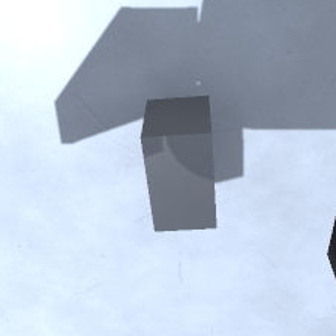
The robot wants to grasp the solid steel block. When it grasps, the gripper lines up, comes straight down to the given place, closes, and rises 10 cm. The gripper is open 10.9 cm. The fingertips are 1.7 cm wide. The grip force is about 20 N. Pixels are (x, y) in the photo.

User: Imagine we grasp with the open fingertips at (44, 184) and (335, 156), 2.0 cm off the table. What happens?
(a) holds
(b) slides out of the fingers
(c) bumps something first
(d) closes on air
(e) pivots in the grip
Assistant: a
